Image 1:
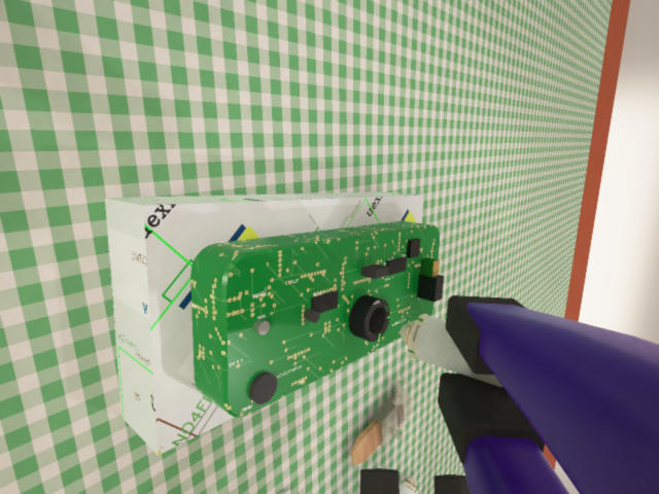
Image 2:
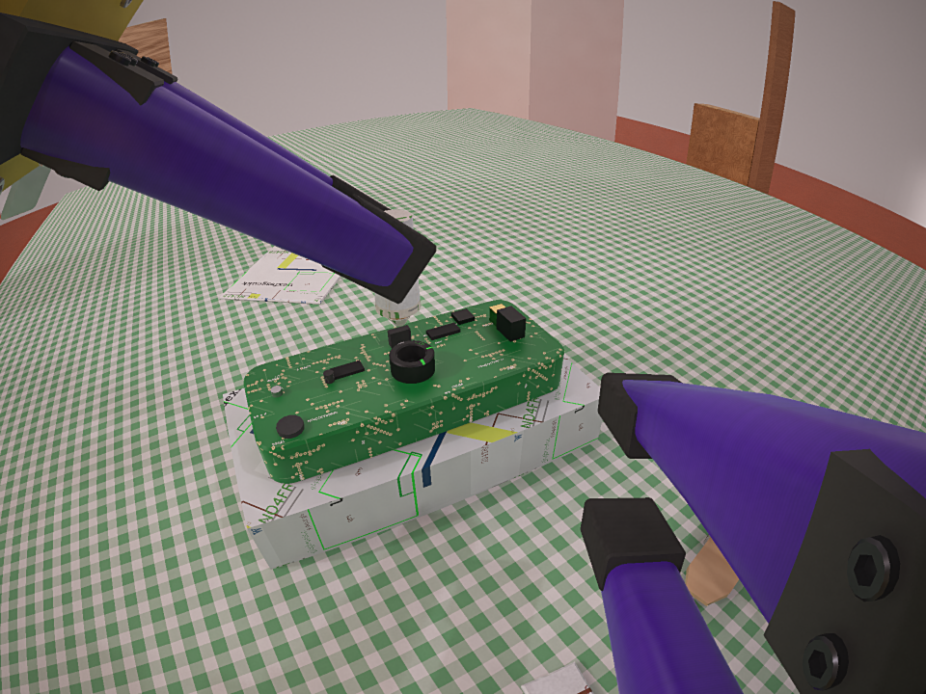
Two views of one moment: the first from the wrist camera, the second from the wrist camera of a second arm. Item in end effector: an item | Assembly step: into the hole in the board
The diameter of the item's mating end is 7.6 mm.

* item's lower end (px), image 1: [403, 330]
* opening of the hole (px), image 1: [378, 321]
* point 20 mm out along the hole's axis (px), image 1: [437, 340]
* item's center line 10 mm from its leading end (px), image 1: [434, 341]
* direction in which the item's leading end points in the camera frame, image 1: [-0.75, -0.17, 0.64]
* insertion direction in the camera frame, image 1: [-0.74, -0.17, 0.65]
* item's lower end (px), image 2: [399, 323]
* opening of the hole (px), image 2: [411, 352]
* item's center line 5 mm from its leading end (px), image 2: [398, 308]
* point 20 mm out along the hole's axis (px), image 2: [406, 293]
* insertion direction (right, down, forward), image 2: [0.01, 0.82, 0.57]
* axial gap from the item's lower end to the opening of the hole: 11 mm
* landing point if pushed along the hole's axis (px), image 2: [402, 353]
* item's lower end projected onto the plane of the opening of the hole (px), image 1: [373, 320]
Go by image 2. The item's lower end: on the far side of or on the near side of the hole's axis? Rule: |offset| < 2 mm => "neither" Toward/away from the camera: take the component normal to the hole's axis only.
neither
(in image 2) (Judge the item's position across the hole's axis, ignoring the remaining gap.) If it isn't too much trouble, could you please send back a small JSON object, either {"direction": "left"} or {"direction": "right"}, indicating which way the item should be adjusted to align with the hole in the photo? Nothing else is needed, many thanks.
{"direction": "right"}
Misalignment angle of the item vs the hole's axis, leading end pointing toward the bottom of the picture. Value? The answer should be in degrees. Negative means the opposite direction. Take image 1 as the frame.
0
